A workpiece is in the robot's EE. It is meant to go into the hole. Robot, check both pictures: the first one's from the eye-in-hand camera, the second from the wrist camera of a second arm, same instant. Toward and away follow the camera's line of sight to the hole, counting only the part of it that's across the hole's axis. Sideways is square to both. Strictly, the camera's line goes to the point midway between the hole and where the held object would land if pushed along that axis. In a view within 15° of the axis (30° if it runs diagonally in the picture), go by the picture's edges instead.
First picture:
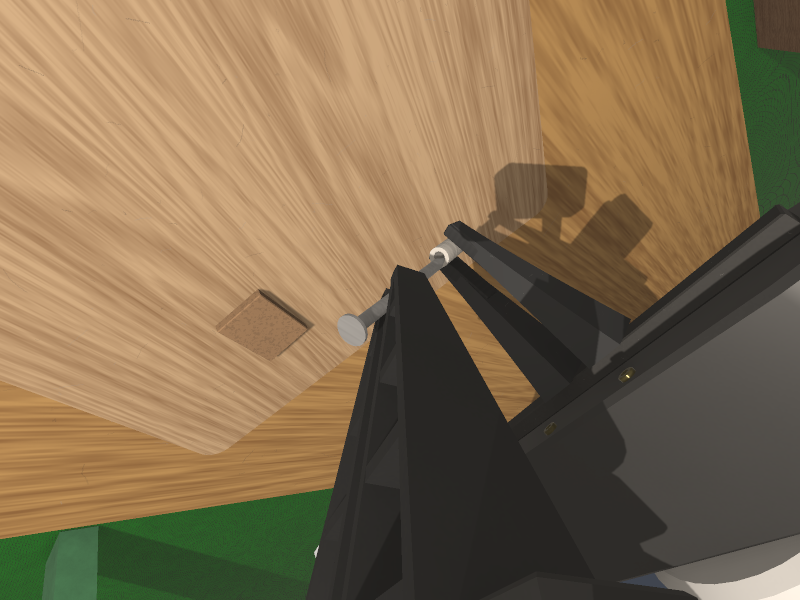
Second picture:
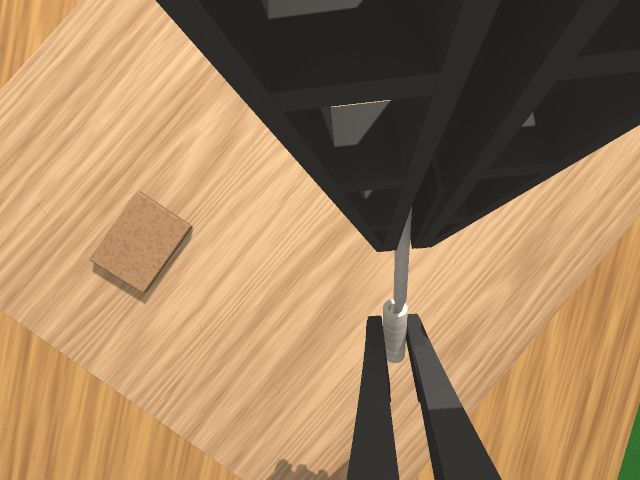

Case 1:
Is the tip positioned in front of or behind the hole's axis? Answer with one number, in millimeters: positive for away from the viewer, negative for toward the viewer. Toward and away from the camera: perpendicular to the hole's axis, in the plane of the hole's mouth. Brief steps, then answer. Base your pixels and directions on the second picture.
The second picture: tip at x=399, y=312, hole at x=395, y=307
The first picture: tip at x=444, y=258, hole at x=438, y=257
Let g be the gap along the axis, d the offset away from the second picture's camera, and s the offset to the right in the second picture
s ≈ 1.4 mm
In the second picture it looks -1.3 mm out along the axis: 0.67 g + 0.74 d - 0.01 s = -1.3
In the first picture it looks 1.6 mm across the axis (down is positive): -0.99 d - 0.15 s = 1.6
Solving: g = 0.1 mm, d = -1.8 mm
Final answer: -1.8
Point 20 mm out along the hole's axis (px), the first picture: x=413, y=277
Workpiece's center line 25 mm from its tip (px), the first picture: x=412, y=283
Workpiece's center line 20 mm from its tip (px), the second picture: x=401, y=264
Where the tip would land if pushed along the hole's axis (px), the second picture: x=399, y=312
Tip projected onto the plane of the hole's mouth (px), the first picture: x=444, y=258
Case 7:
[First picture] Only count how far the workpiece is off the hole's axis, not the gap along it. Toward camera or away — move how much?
1.6 mm away from the camera.
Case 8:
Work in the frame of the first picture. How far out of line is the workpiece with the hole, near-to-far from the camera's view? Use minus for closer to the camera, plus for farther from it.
-1.6 mm
